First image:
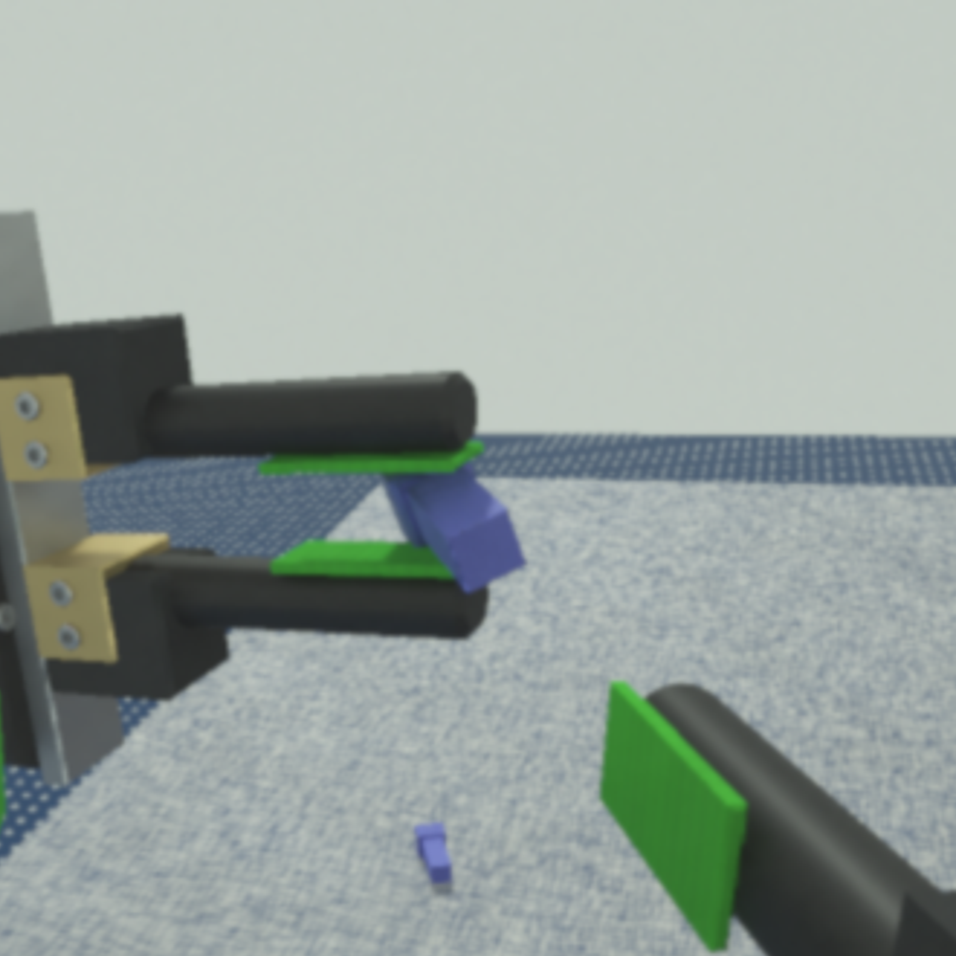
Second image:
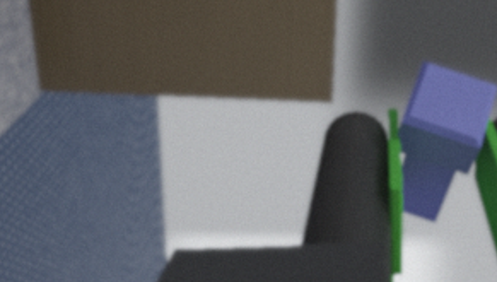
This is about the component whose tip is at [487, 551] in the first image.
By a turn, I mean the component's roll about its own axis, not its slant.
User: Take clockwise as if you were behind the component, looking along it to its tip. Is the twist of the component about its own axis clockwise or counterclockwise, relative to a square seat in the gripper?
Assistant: Clockwise

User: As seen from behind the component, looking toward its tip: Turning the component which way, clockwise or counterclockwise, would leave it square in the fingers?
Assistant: Counterclockwise

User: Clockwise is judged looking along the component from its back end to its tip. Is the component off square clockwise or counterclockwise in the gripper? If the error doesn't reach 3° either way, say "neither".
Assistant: Clockwise

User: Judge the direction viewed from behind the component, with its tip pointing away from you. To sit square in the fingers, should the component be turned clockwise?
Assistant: No
